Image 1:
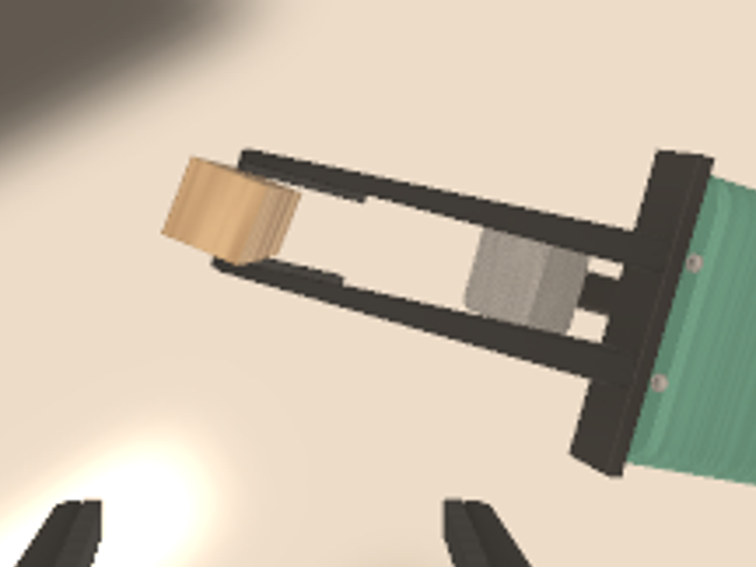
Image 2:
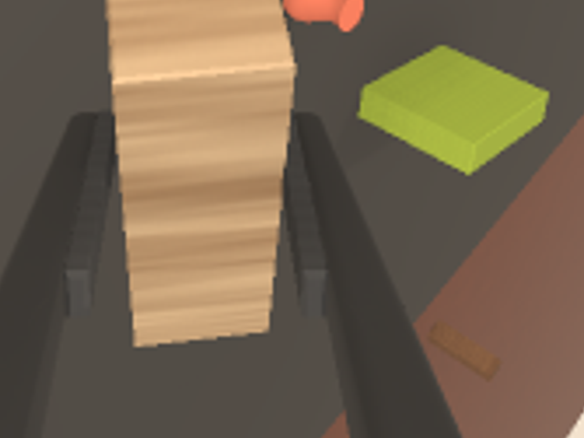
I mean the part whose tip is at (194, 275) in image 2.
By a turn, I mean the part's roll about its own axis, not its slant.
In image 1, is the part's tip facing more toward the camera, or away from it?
toward
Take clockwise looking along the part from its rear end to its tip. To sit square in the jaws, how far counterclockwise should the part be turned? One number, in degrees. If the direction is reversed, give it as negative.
-6.6
